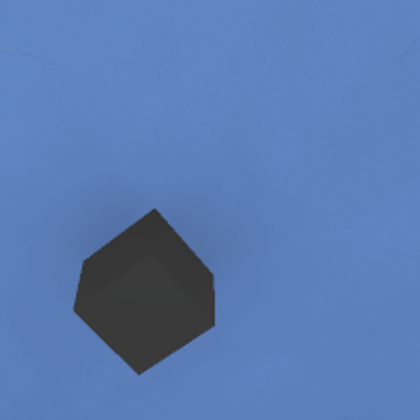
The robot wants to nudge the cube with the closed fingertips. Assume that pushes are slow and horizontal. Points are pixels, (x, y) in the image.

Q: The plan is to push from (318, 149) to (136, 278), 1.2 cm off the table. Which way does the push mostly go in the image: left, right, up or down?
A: left

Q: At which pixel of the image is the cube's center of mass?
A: (146, 292)

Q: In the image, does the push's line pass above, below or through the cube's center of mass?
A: Above it

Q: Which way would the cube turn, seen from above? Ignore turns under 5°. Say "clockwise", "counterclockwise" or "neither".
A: counterclockwise
